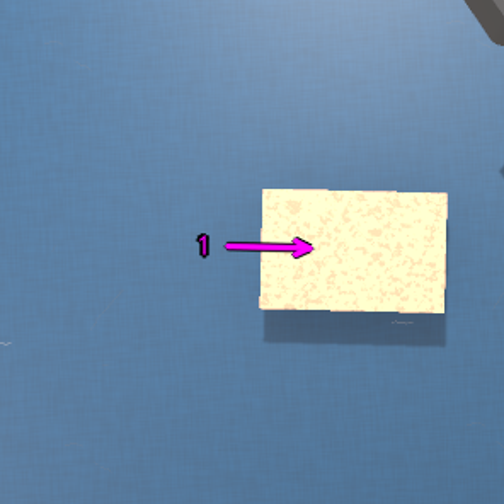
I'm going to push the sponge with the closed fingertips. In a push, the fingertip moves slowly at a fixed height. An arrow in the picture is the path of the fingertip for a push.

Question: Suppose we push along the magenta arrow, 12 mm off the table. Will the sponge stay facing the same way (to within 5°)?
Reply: Yes
